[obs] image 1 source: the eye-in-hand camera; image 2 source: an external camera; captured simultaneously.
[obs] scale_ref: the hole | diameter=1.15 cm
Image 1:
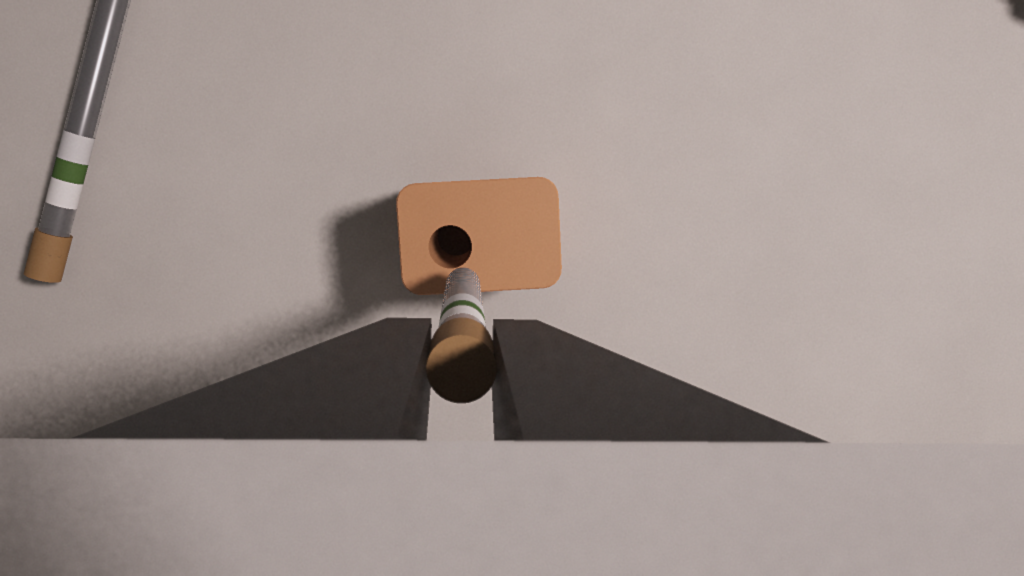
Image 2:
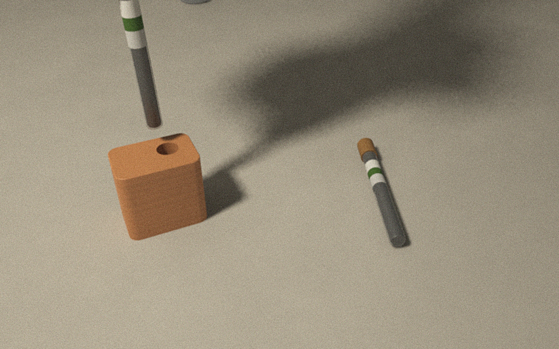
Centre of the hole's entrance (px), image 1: [450, 246]
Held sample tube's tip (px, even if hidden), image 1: [462, 283]
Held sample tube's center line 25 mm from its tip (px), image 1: [462, 299]
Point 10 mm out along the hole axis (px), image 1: [448, 249]
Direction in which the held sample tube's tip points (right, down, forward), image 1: [-0.06, -0.15, 0.99]
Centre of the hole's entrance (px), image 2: [167, 148]
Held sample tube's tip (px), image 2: [154, 125]
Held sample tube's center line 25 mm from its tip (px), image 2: [145, 82]
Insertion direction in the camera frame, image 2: [0.00, 0.80, 0.60]
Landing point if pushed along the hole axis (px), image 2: [157, 141]
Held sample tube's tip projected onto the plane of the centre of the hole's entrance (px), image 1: [464, 279]

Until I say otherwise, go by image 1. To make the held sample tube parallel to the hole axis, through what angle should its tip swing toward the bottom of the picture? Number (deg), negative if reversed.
1.2

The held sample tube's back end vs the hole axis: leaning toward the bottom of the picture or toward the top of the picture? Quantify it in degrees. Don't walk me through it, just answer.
Down, 1.2°

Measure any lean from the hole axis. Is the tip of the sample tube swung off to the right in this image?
No.

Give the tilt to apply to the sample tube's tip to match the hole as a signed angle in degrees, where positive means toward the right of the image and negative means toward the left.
+1.6°

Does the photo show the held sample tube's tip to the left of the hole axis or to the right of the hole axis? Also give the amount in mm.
Right, 4 mm

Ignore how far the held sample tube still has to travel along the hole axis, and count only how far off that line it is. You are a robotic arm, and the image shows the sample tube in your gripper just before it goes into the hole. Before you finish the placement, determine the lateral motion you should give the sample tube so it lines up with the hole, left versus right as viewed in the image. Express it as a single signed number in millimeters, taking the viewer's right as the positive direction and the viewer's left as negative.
-4 mm

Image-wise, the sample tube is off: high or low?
Low

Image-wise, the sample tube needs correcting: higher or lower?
Higher
